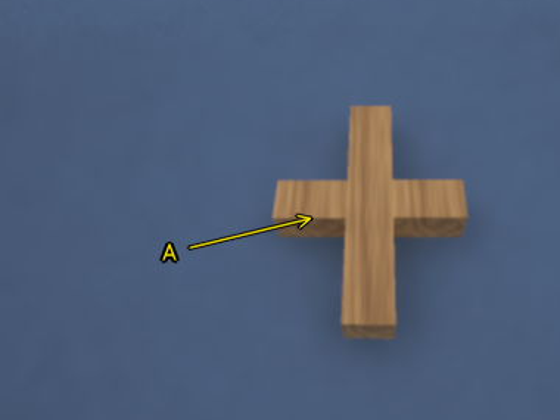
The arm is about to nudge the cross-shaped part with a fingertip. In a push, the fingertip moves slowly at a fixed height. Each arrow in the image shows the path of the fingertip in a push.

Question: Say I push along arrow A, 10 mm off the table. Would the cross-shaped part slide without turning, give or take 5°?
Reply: Yes.
